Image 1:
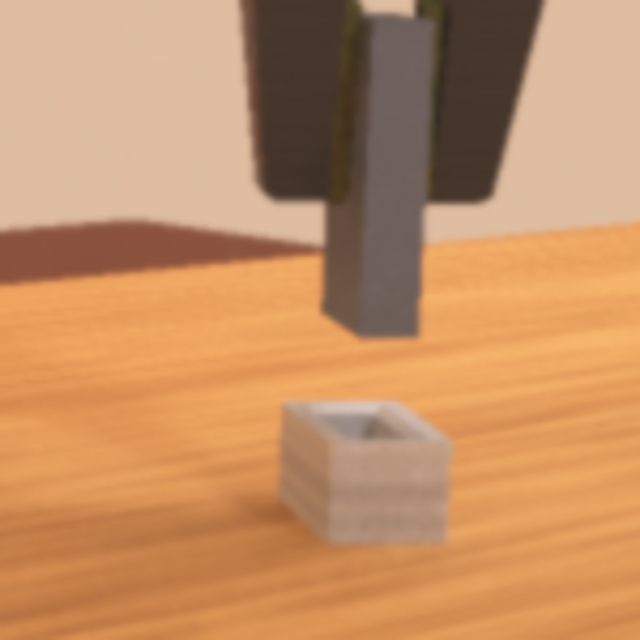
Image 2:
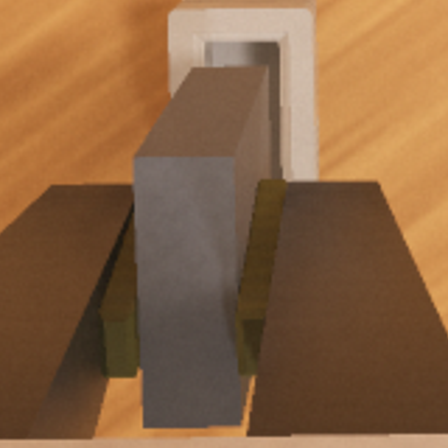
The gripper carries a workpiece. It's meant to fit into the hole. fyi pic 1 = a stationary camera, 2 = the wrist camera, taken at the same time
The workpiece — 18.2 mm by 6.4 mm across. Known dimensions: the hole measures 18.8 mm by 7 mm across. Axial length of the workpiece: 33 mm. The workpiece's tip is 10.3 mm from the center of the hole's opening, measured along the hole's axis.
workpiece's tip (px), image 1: (368, 326)
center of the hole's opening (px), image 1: (364, 420)
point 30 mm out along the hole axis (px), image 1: (376, 141)
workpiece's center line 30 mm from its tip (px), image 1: (381, 42)
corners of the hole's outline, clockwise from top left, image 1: (313, 405), (375, 405), (417, 436), (352, 436)
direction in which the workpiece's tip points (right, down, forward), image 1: [-0.03, 0.98, 0.19]
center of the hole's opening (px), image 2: (243, 142)
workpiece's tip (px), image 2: (233, 170)
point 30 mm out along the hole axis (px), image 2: (209, 235)
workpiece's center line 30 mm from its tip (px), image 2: (192, 280)
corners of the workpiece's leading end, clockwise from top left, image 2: (192, 66), (268, 65), (273, 272), (199, 273)
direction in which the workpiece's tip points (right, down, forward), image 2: [-0.01, -0.16, 0.99]
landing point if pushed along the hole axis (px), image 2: (243, 143)
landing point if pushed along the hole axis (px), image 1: (364, 420)

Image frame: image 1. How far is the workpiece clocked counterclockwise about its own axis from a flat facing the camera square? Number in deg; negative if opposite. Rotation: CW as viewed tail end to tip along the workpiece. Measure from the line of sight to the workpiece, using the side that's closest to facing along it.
14
